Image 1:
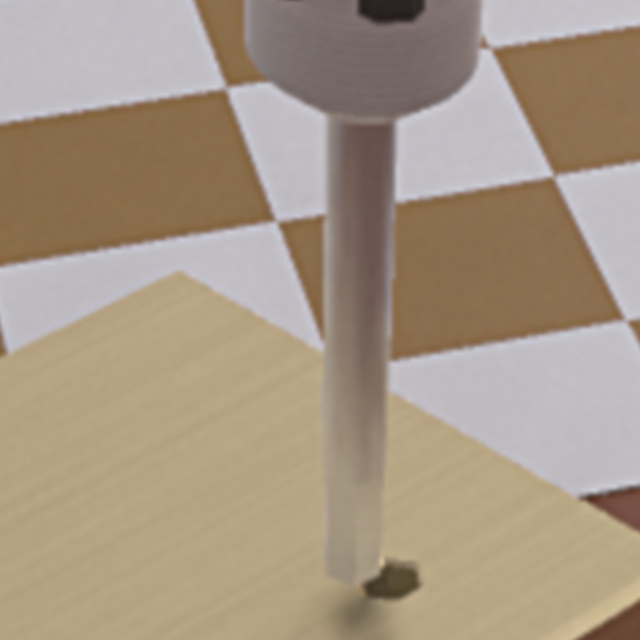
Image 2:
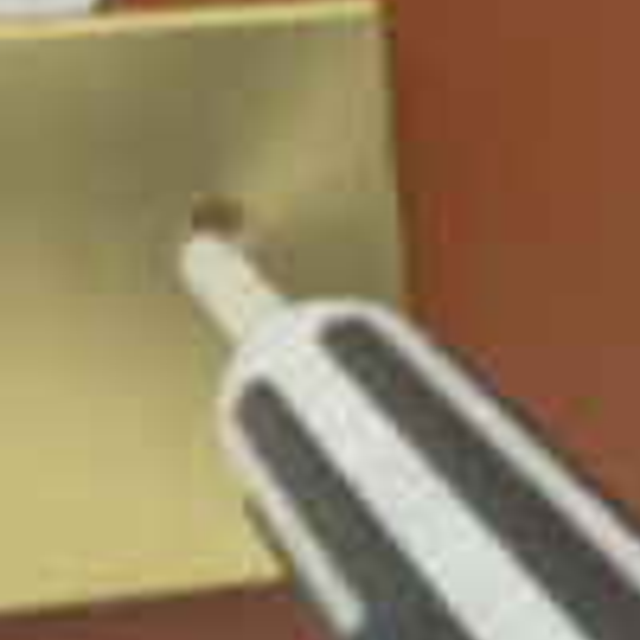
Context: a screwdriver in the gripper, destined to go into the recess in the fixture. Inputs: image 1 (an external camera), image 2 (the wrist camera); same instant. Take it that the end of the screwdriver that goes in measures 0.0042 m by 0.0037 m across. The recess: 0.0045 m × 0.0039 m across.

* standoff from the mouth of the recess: 1.8 mm
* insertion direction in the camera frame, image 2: [-0.22, -0.21, 0.95]
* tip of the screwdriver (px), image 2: [205, 258]
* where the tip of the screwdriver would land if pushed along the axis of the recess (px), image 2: [206, 253]
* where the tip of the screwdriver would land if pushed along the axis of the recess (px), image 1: [354, 587]
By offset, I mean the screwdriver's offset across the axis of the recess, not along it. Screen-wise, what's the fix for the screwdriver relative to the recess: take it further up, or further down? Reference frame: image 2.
Take it further up on the screen.
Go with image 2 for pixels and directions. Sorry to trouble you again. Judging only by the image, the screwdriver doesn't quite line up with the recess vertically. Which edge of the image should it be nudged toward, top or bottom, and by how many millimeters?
Top, 2.3 mm
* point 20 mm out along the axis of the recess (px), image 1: [356, 332]
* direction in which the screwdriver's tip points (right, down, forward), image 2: [-0.42, -0.20, 0.88]
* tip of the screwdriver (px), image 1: [351, 566]
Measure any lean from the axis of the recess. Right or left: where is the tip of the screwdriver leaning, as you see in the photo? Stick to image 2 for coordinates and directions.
left
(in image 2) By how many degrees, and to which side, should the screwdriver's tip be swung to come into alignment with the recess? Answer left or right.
12 degrees, right
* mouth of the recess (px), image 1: [390, 579]
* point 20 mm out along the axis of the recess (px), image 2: [205, 283]
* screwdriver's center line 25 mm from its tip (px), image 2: [270, 335]
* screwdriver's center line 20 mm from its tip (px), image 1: [356, 349]
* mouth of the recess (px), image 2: [218, 223]
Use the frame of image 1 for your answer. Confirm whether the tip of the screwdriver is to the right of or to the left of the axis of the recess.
left
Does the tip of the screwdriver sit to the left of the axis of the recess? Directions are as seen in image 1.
yes
